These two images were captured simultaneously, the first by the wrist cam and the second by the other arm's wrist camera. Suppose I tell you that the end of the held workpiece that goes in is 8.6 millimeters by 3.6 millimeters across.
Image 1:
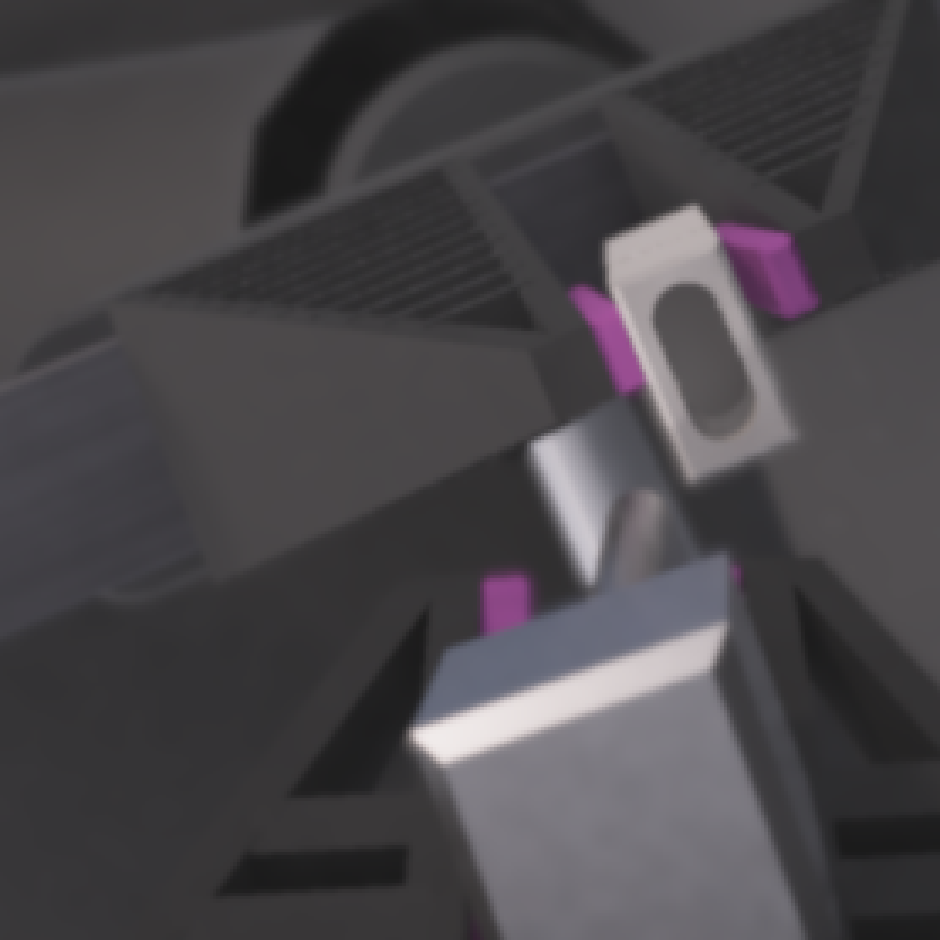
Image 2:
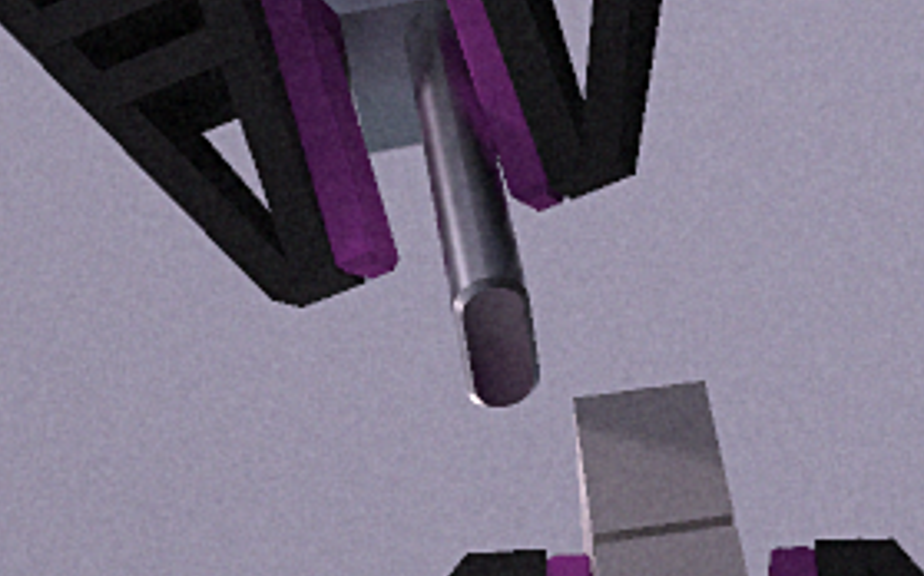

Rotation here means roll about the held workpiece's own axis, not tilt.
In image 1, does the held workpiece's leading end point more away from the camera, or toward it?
Away

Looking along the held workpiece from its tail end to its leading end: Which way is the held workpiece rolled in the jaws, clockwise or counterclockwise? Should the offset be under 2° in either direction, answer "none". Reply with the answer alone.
Counterclockwise

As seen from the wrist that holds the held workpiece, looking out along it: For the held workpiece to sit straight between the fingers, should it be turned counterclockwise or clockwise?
Clockwise
